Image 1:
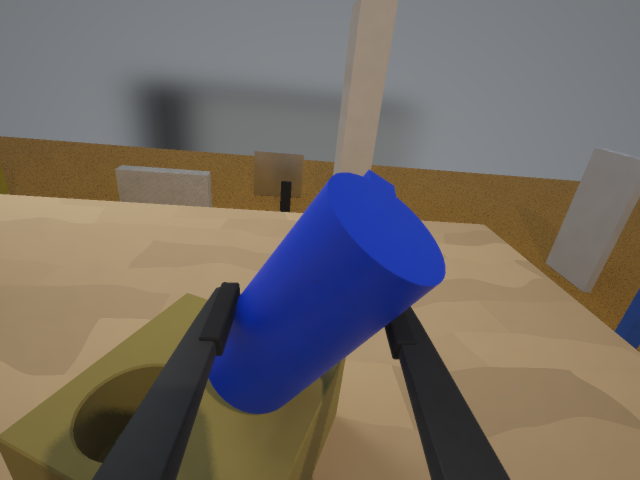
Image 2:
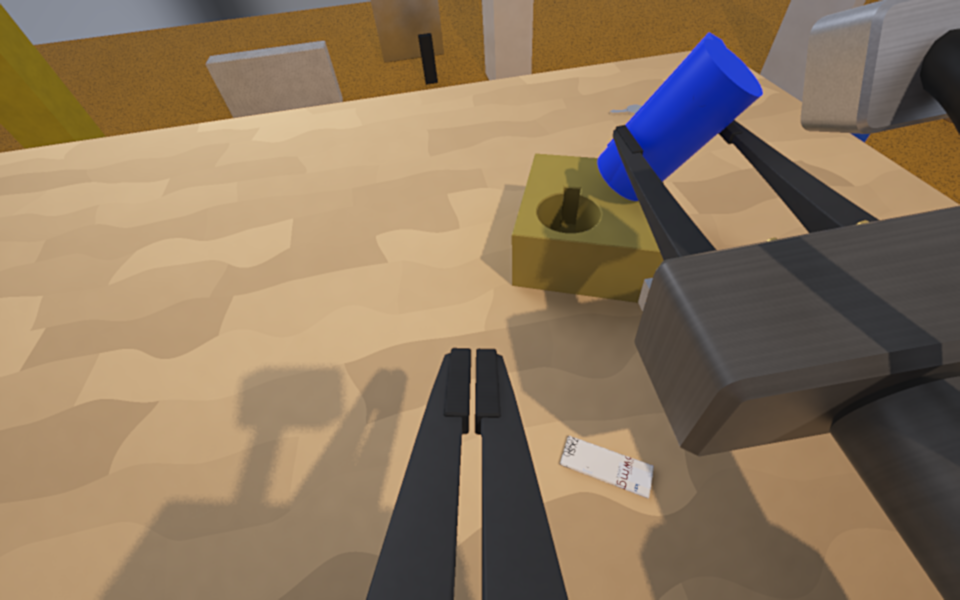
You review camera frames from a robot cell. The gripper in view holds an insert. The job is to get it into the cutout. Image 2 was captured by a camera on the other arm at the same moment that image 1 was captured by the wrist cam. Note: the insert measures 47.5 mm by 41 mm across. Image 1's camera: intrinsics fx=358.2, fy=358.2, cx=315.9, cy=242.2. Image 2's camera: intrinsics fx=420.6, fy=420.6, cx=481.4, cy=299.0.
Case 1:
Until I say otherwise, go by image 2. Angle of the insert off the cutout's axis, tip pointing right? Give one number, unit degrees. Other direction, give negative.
-31

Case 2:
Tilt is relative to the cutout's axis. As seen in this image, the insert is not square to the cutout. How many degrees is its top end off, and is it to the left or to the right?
31 degrees, to the right

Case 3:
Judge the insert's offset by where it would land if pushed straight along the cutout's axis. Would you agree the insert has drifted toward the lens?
No

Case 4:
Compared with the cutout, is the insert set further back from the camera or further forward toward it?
Further back

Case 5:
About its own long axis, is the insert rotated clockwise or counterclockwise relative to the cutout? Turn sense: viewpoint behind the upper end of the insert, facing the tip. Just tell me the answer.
counterclockwise

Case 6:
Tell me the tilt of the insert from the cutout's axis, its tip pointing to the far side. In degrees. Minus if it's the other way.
1
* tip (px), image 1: x=254, y=360
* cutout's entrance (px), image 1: x=139, y=406
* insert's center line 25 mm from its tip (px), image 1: x=285, y=329
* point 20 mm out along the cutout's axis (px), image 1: x=132, y=366
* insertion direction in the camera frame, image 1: [-0.09, 0.89, 0.44]
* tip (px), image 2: x=622, y=176
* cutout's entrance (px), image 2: x=568, y=211
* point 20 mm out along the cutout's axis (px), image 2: x=571, y=185
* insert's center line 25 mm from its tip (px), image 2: x=650, y=148
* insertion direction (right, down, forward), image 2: [0.06, 0.64, 0.76]
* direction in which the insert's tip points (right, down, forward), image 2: [-0.44, 0.46, 0.77]
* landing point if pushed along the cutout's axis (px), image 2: x=619, y=189
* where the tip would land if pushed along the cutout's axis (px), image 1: x=253, y=380
